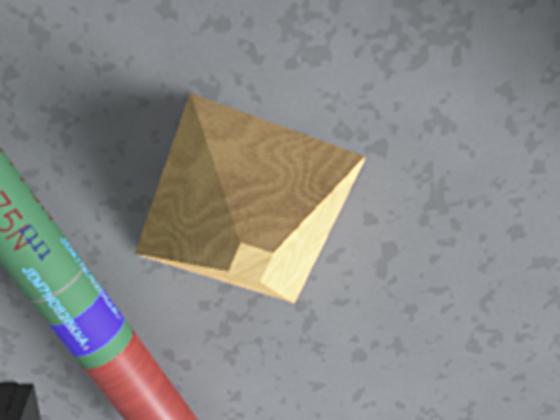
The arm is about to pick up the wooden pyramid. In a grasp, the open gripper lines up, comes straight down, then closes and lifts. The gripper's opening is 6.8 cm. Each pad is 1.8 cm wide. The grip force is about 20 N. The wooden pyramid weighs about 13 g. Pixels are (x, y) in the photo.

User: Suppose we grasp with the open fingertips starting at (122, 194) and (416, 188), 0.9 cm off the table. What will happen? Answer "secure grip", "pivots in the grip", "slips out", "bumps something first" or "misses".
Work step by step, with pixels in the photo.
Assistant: Way in: clear.
The fingers overlap it by 1.9 cm from their tips.
They meet a corner or a slope.
That's too steep for friction to hold.
Answer: slips out
